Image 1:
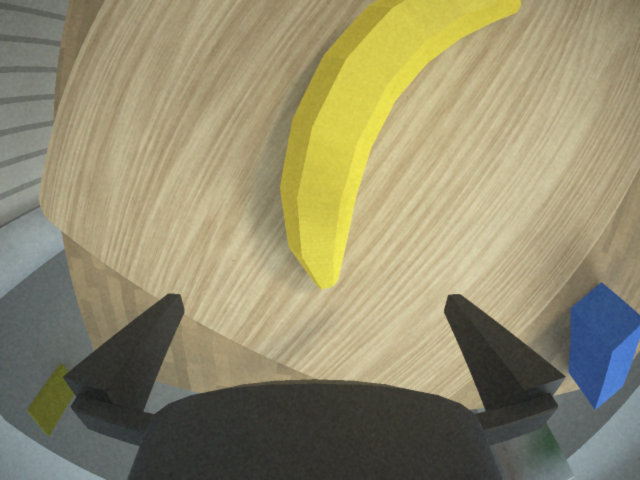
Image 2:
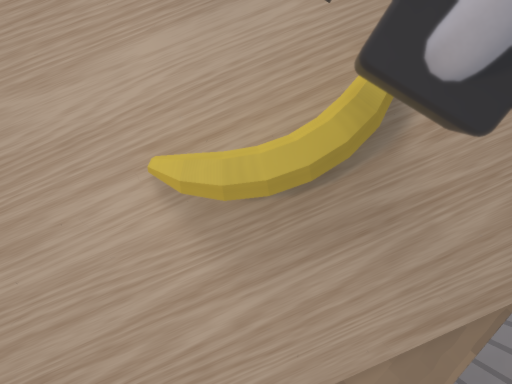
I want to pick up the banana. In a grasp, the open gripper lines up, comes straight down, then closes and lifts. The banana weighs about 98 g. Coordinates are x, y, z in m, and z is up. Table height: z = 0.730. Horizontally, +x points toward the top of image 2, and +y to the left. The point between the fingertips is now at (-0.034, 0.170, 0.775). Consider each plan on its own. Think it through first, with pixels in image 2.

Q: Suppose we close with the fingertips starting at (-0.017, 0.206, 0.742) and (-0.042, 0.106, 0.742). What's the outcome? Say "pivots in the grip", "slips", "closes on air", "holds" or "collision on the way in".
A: Open fingertips: (333, 47) and (486, 82)
Their height above the table: 0.012 m
Way in: clear.
The fingers overlap it by 0.005 m from their tips.
They meet a corner or a slope.
That's too steep for friction to hold.
Answer: slips

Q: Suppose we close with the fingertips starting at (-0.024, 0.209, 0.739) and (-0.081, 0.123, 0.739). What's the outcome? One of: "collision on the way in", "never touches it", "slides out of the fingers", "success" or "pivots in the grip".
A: Open fingertips: (328, 59) and (461, 142)
Their height above the table: 0.009 m
Way in: clear.
The fingers overlap it by 0.015 m from their tips.
Width at the pads: 0.027 m
Once gripped, the pads press on it about 10° from head-on.
Weight: about 98 g
Center of mass: (293, 144), 0.069 m horizontally from the middle of where it's gripped
The pads can hold that.
Answer: success

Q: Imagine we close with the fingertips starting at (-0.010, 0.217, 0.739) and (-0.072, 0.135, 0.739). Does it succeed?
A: Open fingertips: (316, 38) and (442, 129)
Their height above the table: 0.009 m
Way in: clear.
The fingers overlap it by 0.015 m from their tips.
Width at the pads: 0.026 m
Once gripped, the pads press on it about 5° from head-on.
Weight: about 98 g
Center of mass: (293, 144), 0.072 m horizontally from the middle of where it's gripped
The pads can hold that.
Answer: Yes

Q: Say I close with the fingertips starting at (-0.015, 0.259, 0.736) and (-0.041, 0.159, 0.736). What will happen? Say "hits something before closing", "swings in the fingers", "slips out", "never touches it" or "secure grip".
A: Open fingertips: (254, 48) and (402, 86)
Their height above the table: 0.006 m
Way in: clear.
The fingers overlap it by 0.017 m from their tips.
Width at the pads: 0.025 m
Once gripped, the pads press on it about 15° from head-on.
Weight: about 98 g
Center of mass: (293, 144), 0.072 m horizontally from the middle of where it's gripped
The pads can hold that.
Answer: secure grip
